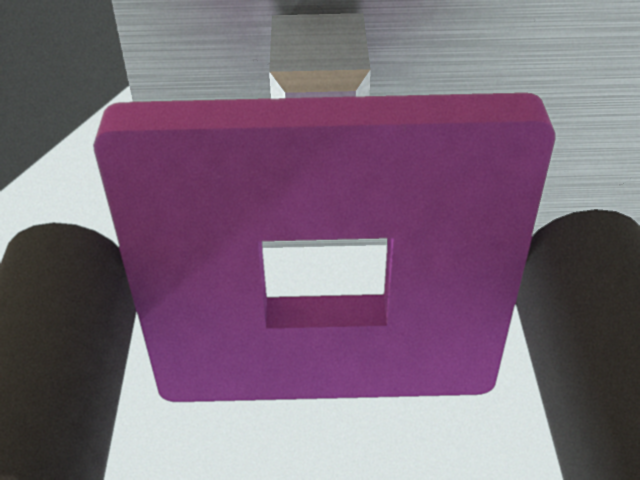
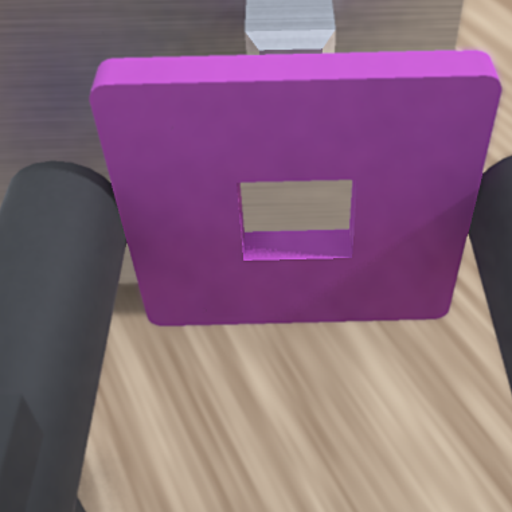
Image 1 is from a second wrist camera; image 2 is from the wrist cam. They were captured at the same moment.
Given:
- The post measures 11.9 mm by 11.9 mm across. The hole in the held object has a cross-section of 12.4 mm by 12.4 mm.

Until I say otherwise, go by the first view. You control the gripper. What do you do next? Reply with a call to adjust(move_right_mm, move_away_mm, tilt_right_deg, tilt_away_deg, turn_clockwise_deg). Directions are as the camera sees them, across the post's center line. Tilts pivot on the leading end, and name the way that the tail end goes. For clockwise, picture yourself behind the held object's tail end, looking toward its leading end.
adjust(0.1, -0.1, 0, 0, 0)
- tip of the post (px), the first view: [320, 121]
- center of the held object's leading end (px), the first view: [324, 253]
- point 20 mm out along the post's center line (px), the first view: [325, 234]
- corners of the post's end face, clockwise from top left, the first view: [284, 92], [355, 91], [354, 147], [287, 149]
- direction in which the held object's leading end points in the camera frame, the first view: [-0.02, -0.69, 0.72]
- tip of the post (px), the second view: [291, 75]
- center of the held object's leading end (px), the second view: [296, 193]
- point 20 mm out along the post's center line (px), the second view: [294, 177]
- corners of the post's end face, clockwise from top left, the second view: [258, 50], [322, 48], [321, 99], [261, 100]
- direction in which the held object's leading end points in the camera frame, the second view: [-0.02, -0.69, 0.72]
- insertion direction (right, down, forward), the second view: [-0.02, -0.69, 0.72]
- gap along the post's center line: 22.7 mm
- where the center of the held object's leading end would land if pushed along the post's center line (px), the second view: [291, 74]
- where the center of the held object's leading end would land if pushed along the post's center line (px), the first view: [319, 122]
